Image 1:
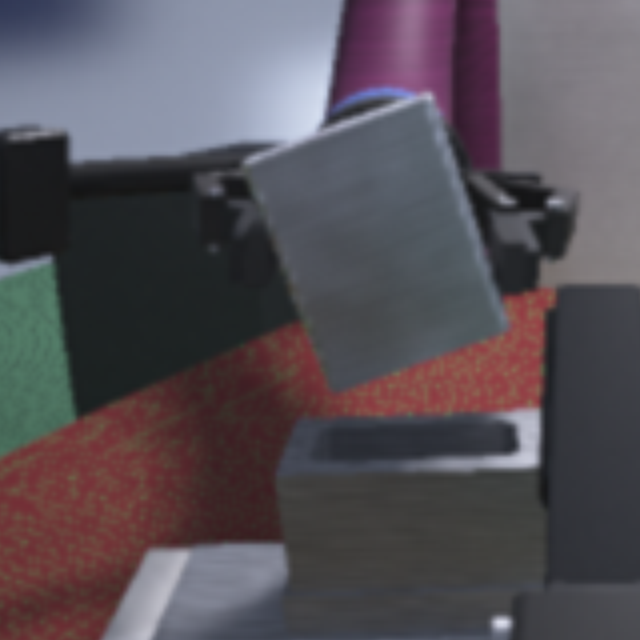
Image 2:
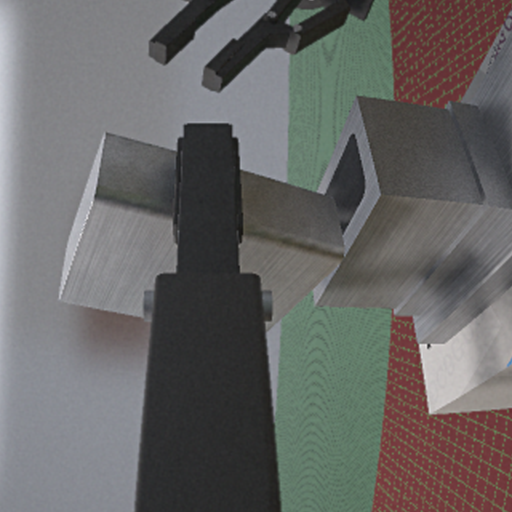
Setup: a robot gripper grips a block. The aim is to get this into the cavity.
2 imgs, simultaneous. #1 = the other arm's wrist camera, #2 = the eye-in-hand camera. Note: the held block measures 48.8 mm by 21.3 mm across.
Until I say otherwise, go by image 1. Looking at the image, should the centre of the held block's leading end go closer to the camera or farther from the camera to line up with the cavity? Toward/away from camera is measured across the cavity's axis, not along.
Closer
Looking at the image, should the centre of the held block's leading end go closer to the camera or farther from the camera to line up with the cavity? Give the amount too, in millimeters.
Closer, 23 mm
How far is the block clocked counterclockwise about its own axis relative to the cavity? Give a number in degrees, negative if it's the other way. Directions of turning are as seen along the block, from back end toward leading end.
+5
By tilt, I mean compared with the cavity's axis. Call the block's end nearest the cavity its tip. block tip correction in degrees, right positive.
-17
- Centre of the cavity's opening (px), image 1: (415, 440)
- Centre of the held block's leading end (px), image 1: (419, 351)
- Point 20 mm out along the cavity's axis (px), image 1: (411, 362)
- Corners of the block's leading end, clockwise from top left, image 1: (333, 370), (503, 309), (512, 330), (330, 396)
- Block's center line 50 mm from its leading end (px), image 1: (353, 170)
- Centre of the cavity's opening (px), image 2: (335, 209)
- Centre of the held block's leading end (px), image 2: (293, 272)
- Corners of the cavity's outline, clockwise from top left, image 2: (353, 127), (367, 189), (318, 280), (311, 224)
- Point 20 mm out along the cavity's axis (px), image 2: (273, 205)
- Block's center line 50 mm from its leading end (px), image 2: (123, 233)
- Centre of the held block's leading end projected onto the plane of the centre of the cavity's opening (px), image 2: (344, 274)
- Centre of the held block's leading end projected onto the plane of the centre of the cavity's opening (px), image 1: (422, 407)
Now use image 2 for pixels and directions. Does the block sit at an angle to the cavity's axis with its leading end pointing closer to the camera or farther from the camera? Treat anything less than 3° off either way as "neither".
Farther
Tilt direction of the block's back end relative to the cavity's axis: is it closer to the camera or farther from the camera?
Closer
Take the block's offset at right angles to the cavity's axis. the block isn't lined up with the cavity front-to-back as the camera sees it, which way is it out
forward, toward the camera
